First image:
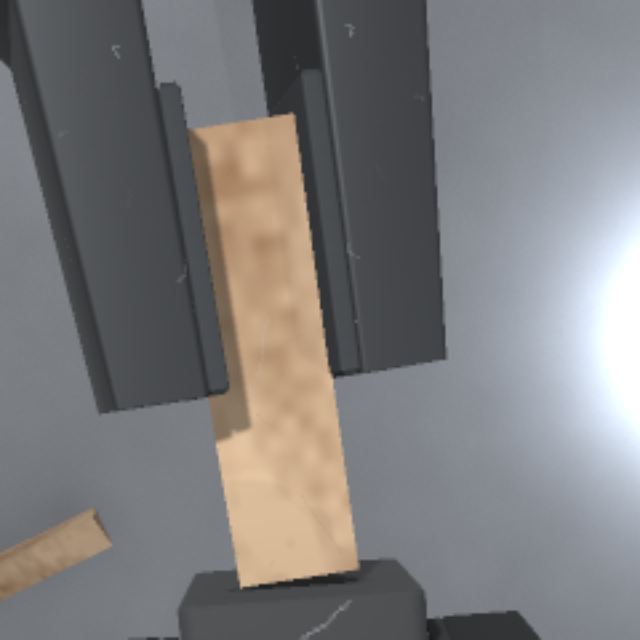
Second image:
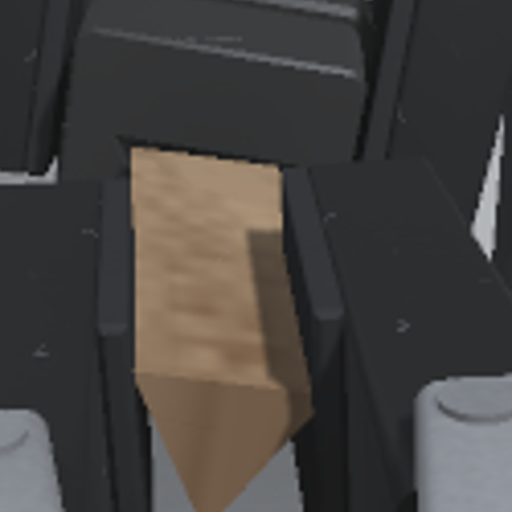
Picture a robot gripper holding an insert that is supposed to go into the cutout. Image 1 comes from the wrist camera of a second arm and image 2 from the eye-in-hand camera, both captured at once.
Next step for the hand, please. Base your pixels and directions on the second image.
Swing the insert's rear end 5 deg to the left, pivoting on its tip. Move the insert 1 mm away from the viewer. Then slide it straight in.
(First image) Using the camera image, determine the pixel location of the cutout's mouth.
(298, 580)
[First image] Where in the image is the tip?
(298, 573)
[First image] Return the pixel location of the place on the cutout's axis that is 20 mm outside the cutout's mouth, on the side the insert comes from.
(285, 398)
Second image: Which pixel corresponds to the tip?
(198, 196)
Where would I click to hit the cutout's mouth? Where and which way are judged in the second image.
(198, 201)
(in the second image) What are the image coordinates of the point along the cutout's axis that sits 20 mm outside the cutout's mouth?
(186, 290)
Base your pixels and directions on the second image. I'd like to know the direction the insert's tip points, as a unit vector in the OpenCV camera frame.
[-0.06, -0.43, 0.90]
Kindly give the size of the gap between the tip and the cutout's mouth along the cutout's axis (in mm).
1 mm
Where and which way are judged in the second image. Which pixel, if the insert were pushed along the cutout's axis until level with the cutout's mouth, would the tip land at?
(199, 193)
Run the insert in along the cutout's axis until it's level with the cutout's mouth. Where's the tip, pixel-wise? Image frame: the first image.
(299, 581)
